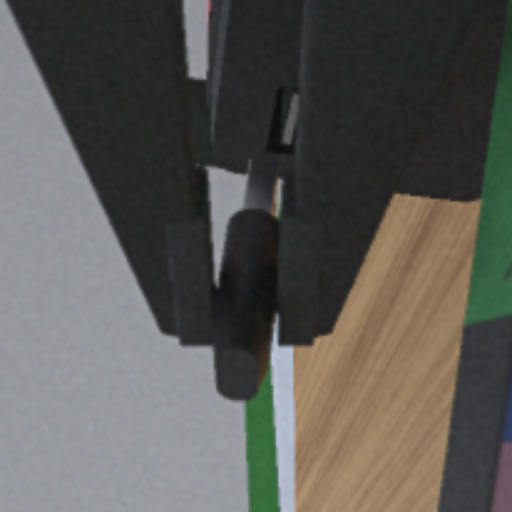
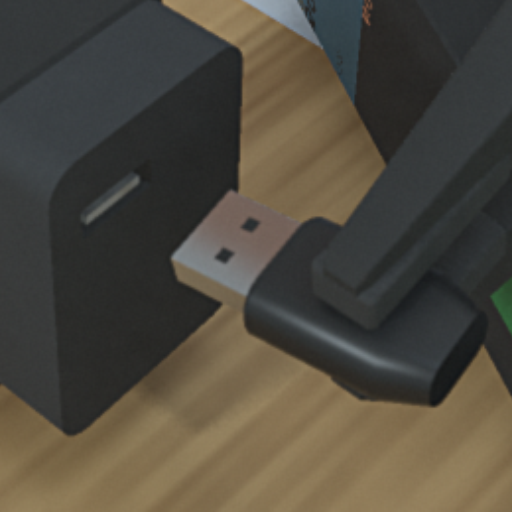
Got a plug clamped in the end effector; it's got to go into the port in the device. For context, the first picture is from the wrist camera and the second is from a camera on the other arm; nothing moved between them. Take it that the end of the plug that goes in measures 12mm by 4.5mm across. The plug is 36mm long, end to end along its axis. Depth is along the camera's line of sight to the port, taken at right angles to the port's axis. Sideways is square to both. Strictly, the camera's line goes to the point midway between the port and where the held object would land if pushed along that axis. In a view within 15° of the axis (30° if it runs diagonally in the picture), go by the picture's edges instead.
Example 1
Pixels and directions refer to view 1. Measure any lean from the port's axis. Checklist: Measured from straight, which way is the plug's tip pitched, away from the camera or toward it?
The tip is pitched 4.2° away from the camera.
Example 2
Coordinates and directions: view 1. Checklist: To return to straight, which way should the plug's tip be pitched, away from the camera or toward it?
The tip should be pitched 4.2° toward the camera.
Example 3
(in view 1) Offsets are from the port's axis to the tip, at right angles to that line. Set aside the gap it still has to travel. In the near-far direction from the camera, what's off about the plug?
It's too near the camera.
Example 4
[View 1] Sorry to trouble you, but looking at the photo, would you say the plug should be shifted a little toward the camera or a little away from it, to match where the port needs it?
away
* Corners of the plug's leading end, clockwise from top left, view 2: (229, 188), (235, 212), (176, 280), (169, 256)
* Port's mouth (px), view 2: (117, 198)
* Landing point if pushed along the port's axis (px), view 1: (263, 119)
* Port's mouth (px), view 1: (286, 122)
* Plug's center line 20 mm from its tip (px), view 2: (339, 301)
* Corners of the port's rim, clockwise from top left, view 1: (278, 86), (310, 91), (294, 155), (264, 152)
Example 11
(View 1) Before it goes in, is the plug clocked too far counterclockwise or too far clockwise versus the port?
counterclockwise
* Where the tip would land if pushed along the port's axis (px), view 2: (117, 176)
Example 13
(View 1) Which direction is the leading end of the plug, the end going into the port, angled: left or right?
right
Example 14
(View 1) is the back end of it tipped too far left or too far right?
left
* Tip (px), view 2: (203, 233)
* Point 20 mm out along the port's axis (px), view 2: (237, 279)
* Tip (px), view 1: (263, 191)
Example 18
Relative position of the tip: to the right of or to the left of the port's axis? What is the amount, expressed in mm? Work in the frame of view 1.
4 mm left
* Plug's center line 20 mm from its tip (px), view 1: (249, 290)
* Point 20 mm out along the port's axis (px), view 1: (287, 223)
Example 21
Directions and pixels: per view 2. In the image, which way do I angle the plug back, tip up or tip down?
Tip up
